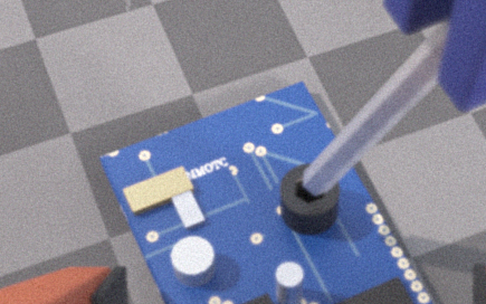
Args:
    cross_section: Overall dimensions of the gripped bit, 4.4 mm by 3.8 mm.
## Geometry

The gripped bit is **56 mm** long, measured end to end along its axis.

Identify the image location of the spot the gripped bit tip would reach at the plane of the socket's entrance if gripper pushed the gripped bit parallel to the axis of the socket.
(314,200)

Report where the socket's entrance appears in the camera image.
(309,189)

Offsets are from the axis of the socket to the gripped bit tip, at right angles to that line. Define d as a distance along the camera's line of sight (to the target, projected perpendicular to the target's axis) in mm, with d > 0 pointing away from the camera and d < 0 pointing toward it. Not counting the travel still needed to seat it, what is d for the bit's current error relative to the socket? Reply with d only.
-2.0

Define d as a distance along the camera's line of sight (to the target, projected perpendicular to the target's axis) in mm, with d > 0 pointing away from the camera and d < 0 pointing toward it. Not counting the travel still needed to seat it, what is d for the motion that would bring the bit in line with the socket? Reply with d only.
2.0

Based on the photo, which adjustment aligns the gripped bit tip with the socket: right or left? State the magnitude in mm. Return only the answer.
left, 0.7 mm

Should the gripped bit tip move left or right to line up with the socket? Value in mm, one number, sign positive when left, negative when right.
+0.7

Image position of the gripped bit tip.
(315,182)

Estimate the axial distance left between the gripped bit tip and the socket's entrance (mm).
5.3 mm

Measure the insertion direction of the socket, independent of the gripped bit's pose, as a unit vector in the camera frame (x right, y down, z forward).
[-0.05, 0.51, 0.86]

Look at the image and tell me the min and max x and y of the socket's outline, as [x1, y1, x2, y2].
[295, 176, 323, 201]

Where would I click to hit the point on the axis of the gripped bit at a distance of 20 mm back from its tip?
(370,125)

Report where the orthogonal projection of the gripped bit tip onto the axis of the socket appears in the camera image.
(310,170)

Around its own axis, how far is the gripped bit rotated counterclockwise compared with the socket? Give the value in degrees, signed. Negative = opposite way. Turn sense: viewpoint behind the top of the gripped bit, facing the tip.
+2

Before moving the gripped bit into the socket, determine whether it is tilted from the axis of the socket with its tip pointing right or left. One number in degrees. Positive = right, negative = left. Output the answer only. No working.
-20

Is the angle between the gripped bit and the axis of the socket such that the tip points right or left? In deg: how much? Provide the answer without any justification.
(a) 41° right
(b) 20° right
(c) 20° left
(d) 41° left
c

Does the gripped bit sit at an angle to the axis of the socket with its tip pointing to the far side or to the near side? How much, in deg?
far side, 8°

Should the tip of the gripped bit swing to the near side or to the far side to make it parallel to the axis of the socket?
near side
